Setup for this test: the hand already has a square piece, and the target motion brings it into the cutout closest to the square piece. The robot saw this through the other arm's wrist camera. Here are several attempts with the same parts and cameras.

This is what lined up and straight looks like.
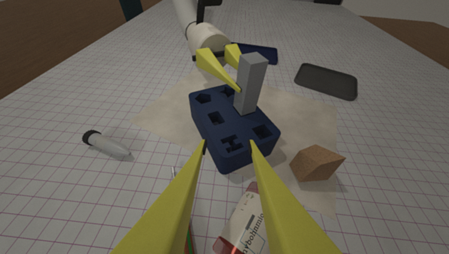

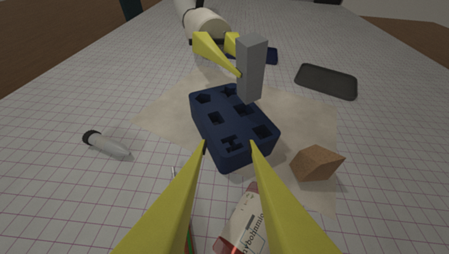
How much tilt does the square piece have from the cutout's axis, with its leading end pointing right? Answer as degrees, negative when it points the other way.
7
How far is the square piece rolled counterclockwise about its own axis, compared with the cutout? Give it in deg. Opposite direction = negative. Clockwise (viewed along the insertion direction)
0
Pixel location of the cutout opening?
(243, 109)

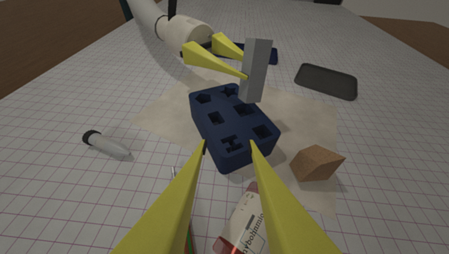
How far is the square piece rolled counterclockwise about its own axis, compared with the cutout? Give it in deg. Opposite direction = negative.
-6
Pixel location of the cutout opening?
(243, 109)

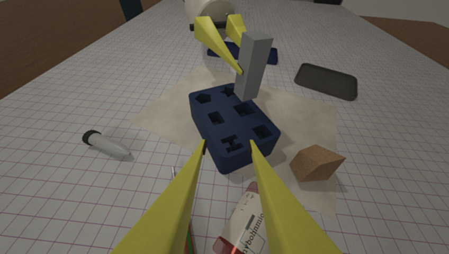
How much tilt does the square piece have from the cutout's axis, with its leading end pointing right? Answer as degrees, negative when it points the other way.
-1
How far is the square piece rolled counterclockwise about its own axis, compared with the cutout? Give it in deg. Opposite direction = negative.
0
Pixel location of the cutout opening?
(243, 109)

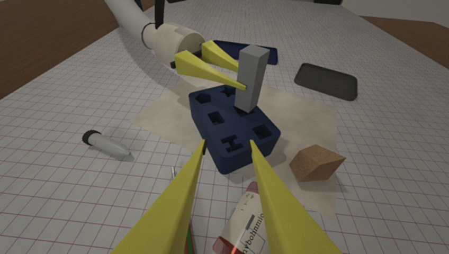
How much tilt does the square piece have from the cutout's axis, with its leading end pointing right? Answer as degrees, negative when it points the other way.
2
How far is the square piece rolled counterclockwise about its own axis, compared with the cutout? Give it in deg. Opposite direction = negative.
26
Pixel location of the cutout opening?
(243, 109)

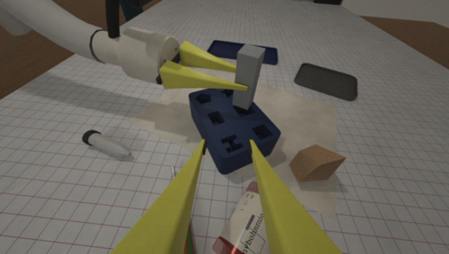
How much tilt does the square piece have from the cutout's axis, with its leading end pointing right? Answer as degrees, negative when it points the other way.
0
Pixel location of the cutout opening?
(243, 109)

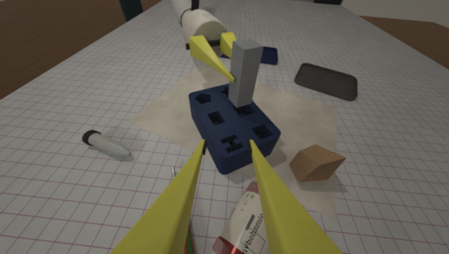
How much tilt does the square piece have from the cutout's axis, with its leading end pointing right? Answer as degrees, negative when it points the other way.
1
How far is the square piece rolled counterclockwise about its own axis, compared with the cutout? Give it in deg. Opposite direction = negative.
1
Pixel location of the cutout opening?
(243, 109)

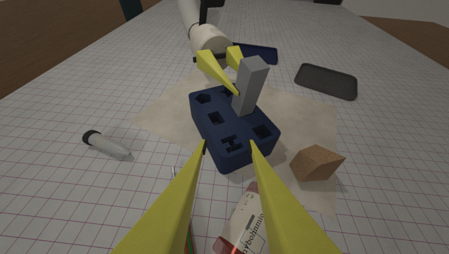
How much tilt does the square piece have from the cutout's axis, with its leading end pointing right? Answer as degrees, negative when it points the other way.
-4
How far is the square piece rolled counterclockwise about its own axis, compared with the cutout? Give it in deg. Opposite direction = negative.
0
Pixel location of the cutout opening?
(243, 109)
